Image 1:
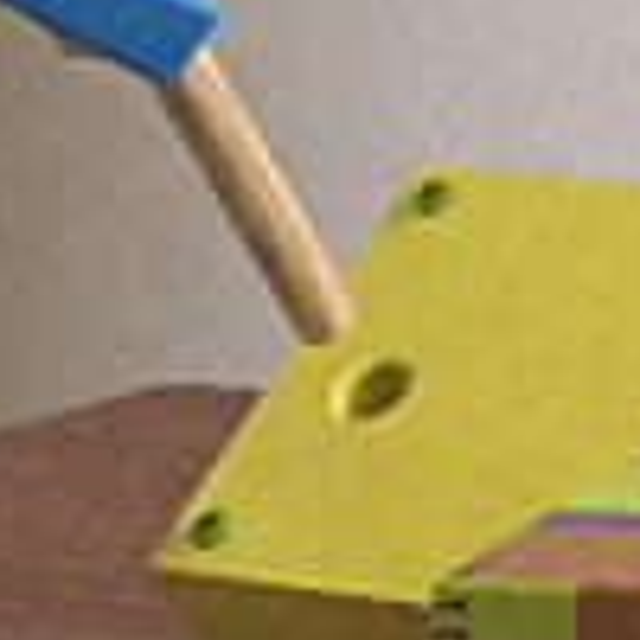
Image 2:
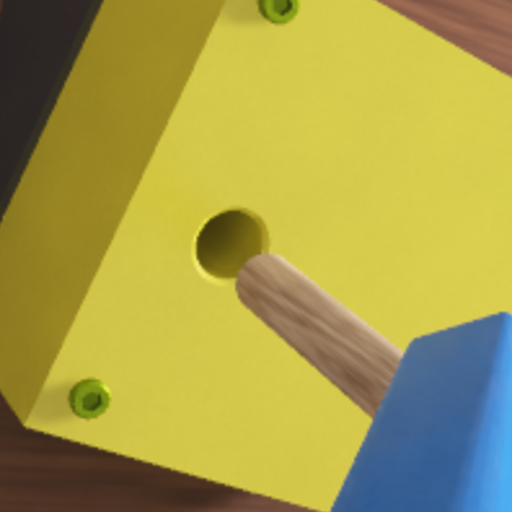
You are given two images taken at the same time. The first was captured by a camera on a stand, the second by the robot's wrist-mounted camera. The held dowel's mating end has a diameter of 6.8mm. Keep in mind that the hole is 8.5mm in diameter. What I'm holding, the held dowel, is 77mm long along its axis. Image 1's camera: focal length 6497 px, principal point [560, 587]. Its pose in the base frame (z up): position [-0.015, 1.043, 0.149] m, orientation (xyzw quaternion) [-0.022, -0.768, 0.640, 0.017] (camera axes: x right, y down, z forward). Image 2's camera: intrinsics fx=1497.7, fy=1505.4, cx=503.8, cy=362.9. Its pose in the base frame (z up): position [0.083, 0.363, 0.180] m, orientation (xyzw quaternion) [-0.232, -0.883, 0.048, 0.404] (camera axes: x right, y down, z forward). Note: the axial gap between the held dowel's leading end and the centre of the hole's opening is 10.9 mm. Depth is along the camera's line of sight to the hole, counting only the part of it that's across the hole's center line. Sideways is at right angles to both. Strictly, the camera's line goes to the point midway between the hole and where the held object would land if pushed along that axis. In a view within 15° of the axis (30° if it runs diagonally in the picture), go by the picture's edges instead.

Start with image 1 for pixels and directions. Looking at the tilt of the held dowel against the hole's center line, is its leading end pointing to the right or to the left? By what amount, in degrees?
0°
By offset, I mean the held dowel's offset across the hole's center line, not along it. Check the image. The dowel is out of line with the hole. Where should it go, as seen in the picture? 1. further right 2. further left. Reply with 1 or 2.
1
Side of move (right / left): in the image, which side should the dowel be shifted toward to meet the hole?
Right
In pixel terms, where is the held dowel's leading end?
[327, 321]
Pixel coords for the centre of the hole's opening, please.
[373, 387]
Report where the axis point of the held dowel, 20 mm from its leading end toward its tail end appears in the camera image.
[249, 187]
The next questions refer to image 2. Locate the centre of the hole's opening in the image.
[231, 246]
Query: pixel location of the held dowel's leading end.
[264, 282]
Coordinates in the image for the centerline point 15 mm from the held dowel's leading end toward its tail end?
[321, 330]
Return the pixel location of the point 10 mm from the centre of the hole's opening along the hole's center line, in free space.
[265, 274]
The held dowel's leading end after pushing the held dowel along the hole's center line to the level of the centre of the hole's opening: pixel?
[227, 251]
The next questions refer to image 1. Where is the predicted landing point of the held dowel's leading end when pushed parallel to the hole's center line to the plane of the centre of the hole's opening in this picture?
[368, 392]
